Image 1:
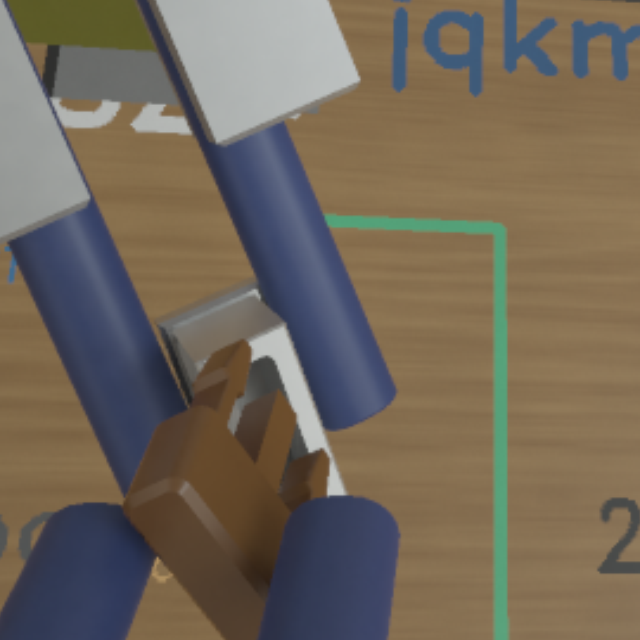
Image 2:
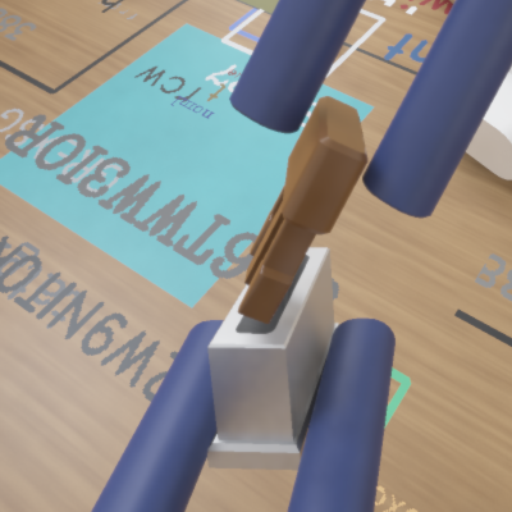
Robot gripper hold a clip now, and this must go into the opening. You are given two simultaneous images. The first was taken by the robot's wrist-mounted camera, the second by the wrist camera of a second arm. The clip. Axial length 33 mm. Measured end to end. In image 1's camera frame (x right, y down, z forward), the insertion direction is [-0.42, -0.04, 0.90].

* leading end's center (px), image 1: (271, 408)
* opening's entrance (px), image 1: (279, 445)
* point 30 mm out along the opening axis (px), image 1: (343, 526)
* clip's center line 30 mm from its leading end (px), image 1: (223, 570)
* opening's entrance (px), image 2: (275, 290)
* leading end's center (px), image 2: (259, 283)
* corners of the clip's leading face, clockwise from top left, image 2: (250, 248), (277, 258), (269, 324), (237, 313)
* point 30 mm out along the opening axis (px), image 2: (263, 140)
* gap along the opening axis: 6 mm
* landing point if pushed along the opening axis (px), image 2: (262, 316)
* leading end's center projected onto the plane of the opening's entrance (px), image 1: (260, 394)
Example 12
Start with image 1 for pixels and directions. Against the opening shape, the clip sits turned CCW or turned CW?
CCW
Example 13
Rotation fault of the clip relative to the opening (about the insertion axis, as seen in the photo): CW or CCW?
CCW
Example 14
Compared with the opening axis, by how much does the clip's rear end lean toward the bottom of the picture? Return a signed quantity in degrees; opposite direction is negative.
17
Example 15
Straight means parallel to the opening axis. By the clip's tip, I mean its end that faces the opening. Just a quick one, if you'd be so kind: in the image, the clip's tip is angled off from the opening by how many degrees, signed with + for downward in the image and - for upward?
-17°
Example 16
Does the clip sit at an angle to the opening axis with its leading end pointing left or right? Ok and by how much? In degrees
right, 23°
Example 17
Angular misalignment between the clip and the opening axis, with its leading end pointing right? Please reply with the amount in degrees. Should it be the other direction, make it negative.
23
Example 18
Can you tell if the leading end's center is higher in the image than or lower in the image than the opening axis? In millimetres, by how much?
higher, 8 mm
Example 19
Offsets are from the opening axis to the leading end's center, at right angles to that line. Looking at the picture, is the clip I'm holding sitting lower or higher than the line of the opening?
higher
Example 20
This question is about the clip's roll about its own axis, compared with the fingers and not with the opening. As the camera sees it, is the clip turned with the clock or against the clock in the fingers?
against
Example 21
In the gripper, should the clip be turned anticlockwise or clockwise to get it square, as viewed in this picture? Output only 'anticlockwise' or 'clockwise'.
clockwise
